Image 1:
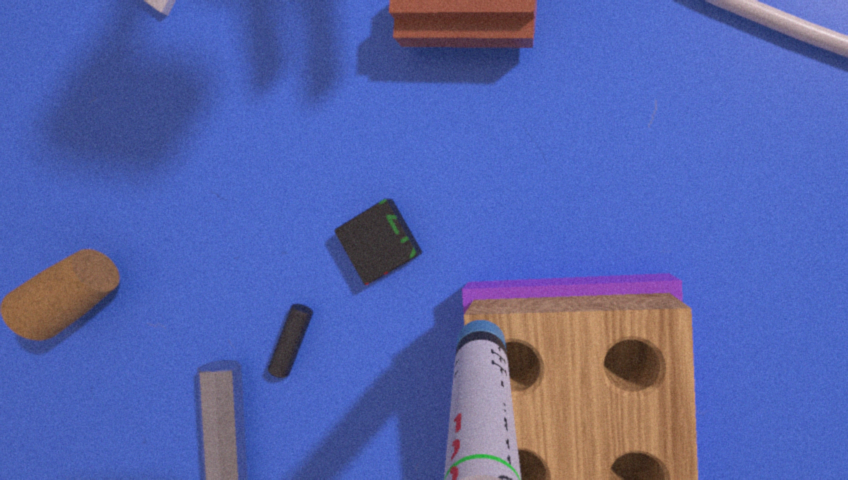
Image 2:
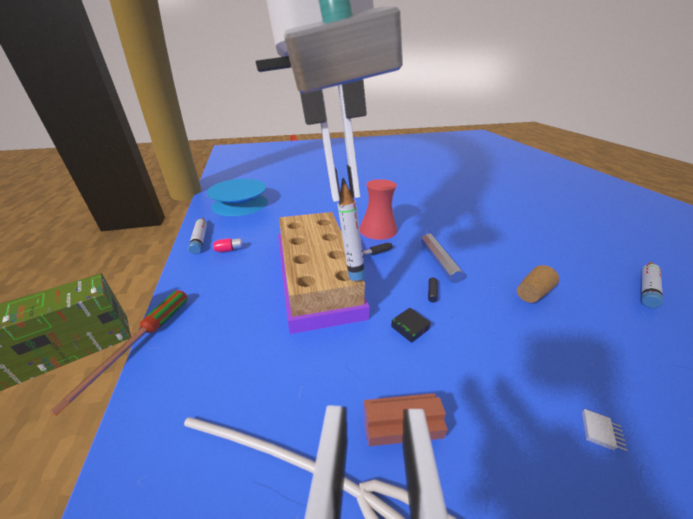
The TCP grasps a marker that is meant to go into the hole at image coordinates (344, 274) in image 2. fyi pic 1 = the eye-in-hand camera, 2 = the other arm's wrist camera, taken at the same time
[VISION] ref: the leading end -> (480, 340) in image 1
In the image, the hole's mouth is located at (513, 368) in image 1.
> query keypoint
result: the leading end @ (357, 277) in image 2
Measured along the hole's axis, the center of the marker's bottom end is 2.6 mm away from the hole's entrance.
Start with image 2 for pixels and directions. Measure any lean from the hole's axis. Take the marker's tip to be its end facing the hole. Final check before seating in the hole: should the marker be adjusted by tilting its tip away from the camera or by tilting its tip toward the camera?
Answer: It should be adjusted by tilting its tip 9° away from the camera.
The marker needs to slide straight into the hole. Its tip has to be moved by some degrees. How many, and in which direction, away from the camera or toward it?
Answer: 9 degrees, away from the camera.
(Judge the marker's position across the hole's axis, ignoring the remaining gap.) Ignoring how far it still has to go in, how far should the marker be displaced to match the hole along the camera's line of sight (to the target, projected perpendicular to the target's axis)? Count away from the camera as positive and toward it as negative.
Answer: +7.3 mm
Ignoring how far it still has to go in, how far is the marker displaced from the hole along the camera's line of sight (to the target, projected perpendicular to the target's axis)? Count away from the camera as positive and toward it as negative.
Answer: -7.3 mm
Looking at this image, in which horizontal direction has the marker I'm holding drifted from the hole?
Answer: To the right.
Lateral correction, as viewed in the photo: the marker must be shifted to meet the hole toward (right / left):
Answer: Left
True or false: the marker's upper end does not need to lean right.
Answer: false
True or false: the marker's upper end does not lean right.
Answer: true
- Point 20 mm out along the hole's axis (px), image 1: (510, 390)
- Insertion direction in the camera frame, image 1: [0.20, -0.08, 0.98]
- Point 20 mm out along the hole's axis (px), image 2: (344, 257)
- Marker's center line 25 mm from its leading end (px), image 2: (353, 253)
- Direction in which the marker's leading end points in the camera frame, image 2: [0.14, 0.89, 0.44]
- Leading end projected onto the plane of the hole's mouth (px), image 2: (357, 279)
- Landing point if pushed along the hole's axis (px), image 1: (481, 338)
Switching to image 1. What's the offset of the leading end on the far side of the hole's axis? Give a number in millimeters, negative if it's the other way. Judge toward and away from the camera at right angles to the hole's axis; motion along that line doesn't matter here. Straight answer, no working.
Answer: -6.7
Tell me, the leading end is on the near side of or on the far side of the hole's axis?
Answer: Near side
